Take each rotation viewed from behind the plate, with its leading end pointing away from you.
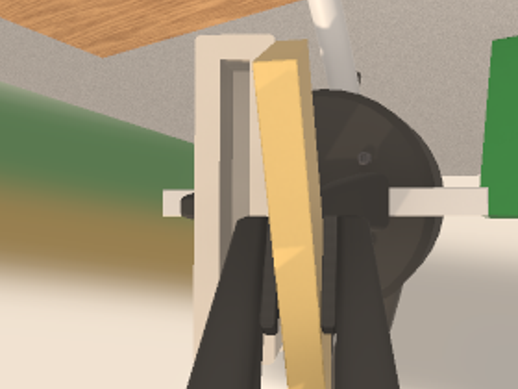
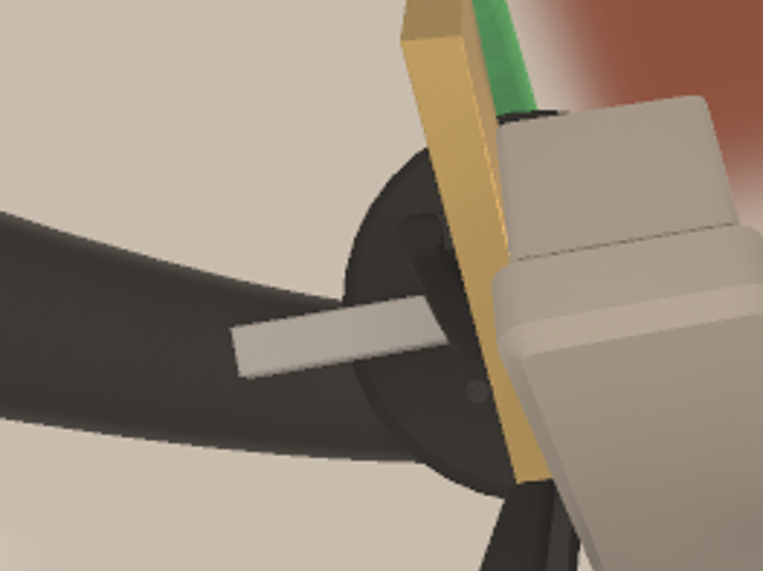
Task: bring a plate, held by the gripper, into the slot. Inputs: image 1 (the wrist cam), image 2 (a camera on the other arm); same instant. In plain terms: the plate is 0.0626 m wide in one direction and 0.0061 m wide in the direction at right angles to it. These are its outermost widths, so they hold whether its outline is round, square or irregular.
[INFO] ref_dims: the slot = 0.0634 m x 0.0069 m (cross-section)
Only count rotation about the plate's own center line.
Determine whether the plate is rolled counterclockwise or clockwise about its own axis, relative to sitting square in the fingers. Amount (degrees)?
Counterclockwise, 3.0°
